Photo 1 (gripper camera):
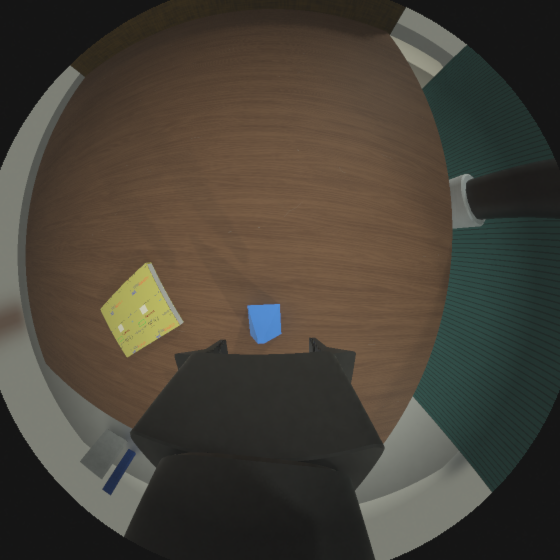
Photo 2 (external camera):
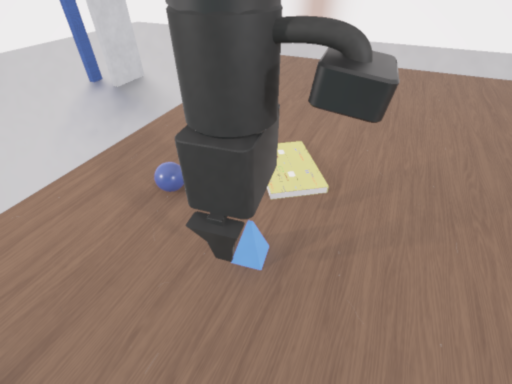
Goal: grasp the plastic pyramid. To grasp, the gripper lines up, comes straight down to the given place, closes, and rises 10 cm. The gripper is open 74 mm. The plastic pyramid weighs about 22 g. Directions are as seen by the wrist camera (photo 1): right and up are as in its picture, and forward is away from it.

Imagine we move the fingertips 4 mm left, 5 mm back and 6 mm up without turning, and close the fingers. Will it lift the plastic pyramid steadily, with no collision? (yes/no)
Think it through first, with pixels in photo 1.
Open fingertips: [220, 341] and [304, 340]
Their height above the table: 48 mm
Way in: clear.
The fingers overlap it by 4 mm from their tips.
Width at the pads: 6 mm
Once gripped, the pads press on it about 15° from head-on.
Weight: about 22 g
Center of mass: [263, 325], 0 mm horizontally from the middle of where it's gripped
The pads can hold that.
Answer: yes

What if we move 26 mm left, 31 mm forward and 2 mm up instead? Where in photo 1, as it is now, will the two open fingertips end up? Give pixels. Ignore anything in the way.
[211, 334] and [279, 334]

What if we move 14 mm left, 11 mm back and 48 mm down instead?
[214, 394] and [292, 396]

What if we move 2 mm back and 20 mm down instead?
[228, 367] and [308, 365]

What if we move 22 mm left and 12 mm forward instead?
[209, 341] and [284, 341]

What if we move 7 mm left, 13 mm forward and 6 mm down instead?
[224, 348] and [299, 347]
